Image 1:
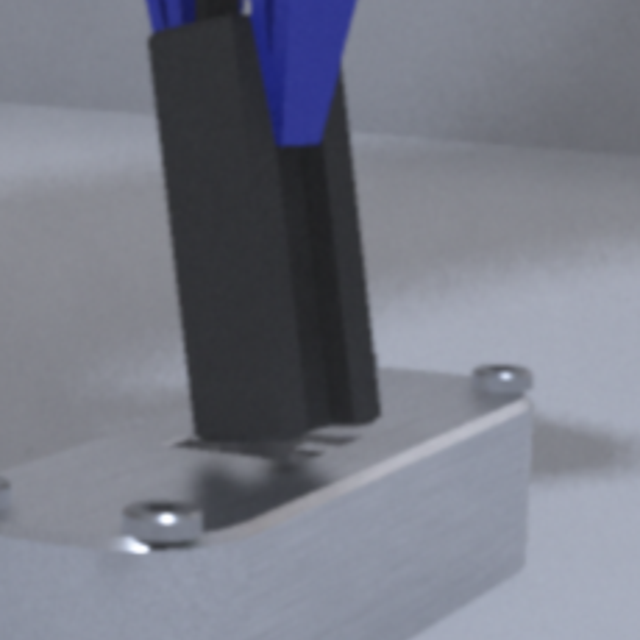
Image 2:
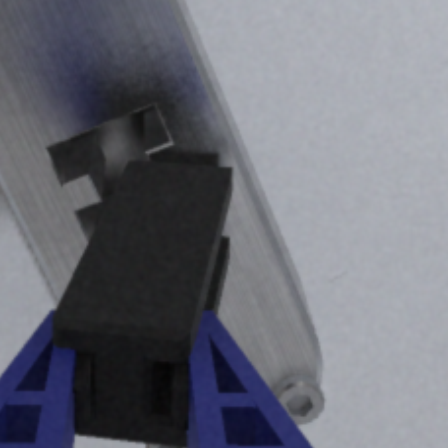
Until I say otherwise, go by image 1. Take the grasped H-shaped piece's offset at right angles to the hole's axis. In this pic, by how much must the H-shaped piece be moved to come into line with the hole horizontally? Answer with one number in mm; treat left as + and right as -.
+2 mm
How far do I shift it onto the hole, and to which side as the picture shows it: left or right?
2 mm to the left
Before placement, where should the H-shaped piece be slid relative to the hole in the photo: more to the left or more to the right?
It should be slid more to the left.
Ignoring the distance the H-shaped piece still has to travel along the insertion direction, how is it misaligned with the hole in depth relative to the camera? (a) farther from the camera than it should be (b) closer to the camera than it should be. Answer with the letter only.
b
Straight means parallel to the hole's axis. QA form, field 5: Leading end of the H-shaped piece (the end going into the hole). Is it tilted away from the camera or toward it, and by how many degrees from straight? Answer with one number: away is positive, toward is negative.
-5.9°
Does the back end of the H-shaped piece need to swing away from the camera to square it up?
No
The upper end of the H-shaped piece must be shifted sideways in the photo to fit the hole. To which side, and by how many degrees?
Right, 8.4°
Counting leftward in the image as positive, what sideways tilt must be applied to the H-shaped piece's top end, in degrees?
-8.4°
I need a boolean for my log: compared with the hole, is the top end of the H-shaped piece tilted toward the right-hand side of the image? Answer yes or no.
no
